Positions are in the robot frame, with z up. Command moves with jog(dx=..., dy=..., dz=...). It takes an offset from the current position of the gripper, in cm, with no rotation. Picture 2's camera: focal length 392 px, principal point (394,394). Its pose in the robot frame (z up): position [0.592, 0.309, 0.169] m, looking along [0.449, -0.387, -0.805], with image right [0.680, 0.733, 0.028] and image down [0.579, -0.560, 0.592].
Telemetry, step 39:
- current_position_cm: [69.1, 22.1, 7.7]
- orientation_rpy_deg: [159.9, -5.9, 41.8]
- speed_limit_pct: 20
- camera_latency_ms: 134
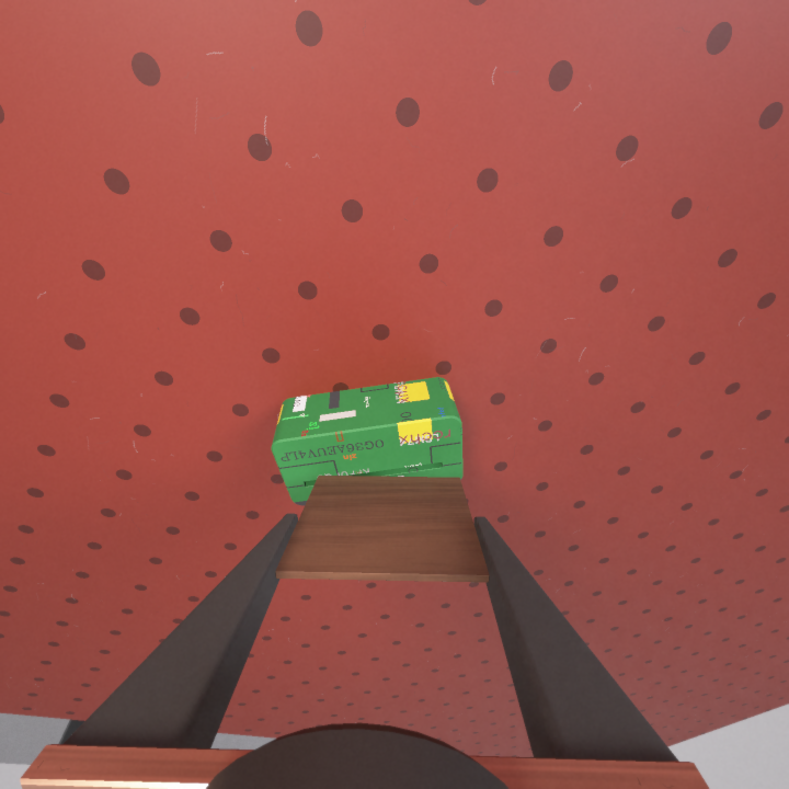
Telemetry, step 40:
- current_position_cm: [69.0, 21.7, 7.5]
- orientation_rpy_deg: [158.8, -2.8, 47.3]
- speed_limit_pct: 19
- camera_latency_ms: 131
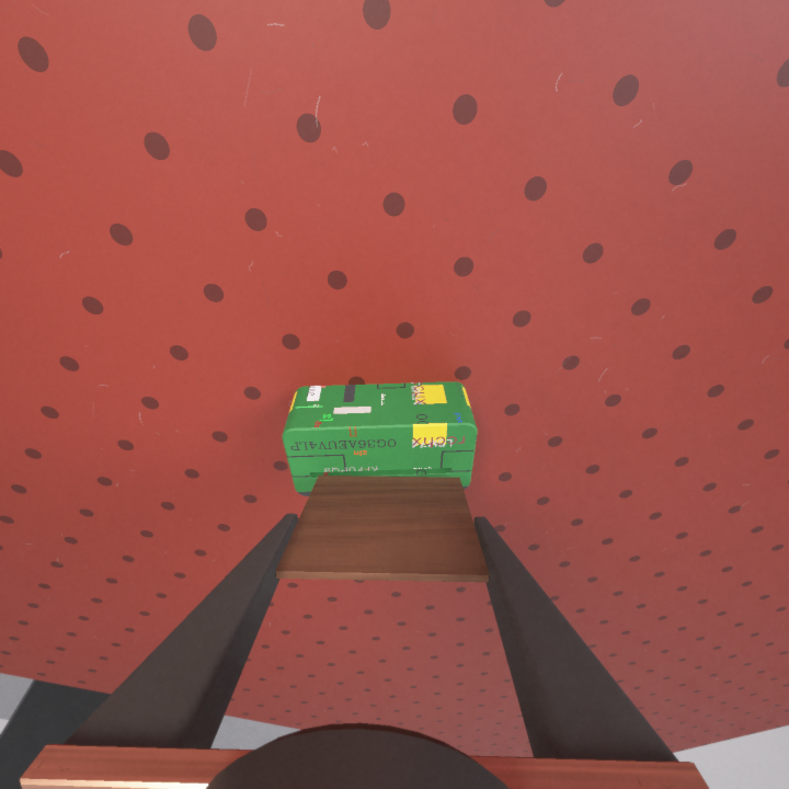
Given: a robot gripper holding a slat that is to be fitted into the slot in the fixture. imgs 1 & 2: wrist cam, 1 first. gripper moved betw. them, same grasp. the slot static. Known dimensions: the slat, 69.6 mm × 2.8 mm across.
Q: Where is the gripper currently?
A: [69.0, 21.7, 7.5]

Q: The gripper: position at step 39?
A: [69.1, 22.1, 7.7]

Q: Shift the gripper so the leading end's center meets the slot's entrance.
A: jog(dx=-0.3, dy=-0.3, dz=-0.4)

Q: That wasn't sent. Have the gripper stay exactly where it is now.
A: jog(dx=0.0, dy=0.0, dz=0.0)
